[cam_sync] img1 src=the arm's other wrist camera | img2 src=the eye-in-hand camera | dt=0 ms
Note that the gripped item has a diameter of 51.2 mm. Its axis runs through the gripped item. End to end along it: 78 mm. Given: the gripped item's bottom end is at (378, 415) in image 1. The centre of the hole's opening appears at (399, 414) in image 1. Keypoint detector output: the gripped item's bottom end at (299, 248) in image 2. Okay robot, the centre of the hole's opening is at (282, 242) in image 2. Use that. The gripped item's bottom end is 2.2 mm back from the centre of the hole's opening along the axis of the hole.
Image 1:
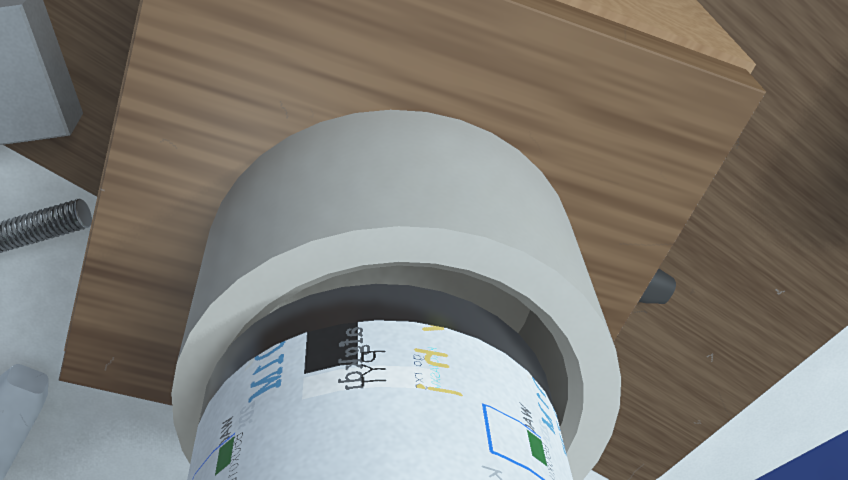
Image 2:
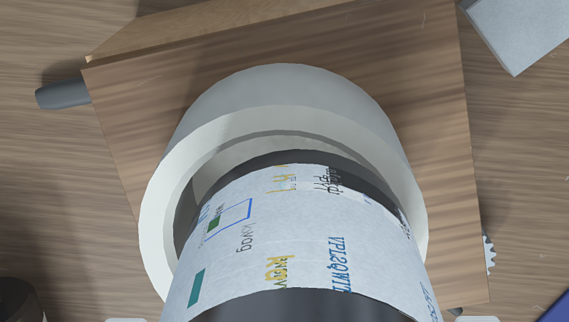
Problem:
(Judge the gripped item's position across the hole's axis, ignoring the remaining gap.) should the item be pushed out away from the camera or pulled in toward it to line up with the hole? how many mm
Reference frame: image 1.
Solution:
pushed out away from the camera, 2 mm
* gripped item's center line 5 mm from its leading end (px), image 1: (379, 439)
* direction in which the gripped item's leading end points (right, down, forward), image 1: [-0.06, -0.55, 0.84]
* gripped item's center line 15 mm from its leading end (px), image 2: (299, 285)
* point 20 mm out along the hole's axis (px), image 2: (281, 292)
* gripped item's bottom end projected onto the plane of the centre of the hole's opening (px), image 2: (299, 243)
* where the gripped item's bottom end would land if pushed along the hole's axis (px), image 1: (378, 405)
